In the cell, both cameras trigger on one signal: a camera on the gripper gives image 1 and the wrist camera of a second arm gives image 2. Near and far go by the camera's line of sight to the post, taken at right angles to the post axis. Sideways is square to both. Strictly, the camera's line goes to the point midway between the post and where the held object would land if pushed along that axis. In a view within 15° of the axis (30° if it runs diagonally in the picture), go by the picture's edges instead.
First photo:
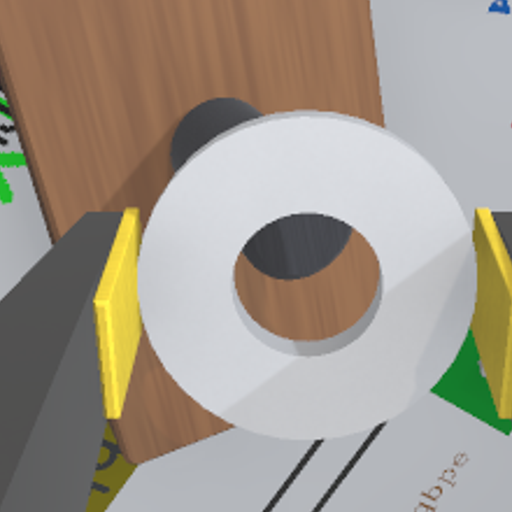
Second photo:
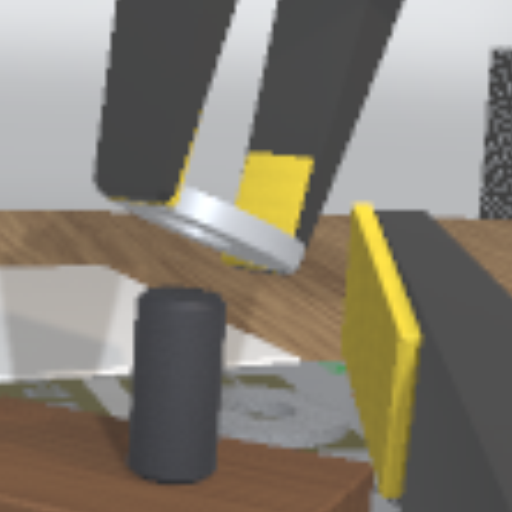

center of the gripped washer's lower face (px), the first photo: [306, 273]
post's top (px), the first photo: [303, 227]
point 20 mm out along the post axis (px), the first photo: [363, 285]
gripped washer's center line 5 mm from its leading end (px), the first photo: [307, 285]
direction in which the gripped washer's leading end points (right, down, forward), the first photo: [0.00, -0.29, 0.96]
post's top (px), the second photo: [182, 293]
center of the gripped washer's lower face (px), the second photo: [194, 231]
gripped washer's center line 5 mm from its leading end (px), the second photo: [204, 209]
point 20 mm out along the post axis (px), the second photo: [187, 197]
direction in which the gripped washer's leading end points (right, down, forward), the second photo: [-0.39, 0.92, -0.03]
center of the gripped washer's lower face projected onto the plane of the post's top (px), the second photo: [191, 290]
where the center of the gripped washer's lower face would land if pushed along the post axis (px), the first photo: [273, 238]

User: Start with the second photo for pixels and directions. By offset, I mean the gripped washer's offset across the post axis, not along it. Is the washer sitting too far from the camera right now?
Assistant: Yes

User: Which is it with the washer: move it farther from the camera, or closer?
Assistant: Move it closer to the camera, 5 mm.

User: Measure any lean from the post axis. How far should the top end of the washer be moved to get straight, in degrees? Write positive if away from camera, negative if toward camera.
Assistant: -14°

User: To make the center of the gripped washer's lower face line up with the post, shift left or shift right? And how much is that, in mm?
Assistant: left, 2 mm

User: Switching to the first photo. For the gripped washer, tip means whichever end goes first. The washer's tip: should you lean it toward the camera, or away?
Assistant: toward
